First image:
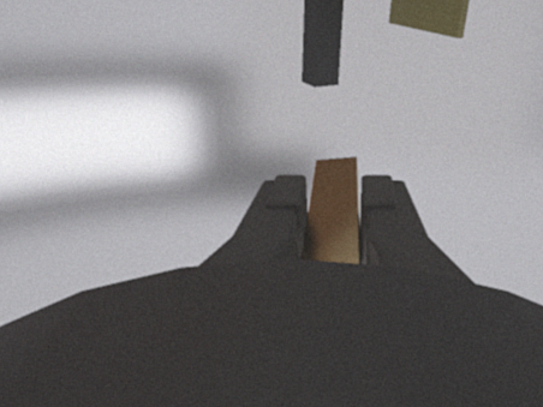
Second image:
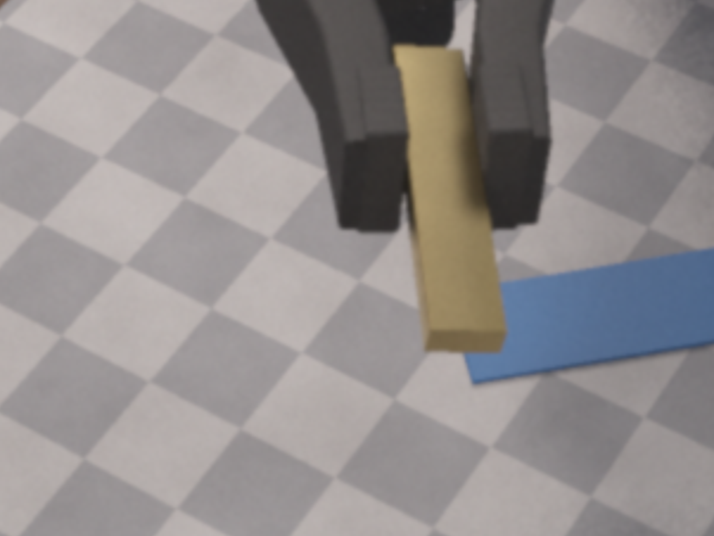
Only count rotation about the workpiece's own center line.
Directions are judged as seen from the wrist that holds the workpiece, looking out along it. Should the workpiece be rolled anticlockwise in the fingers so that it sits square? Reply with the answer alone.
No
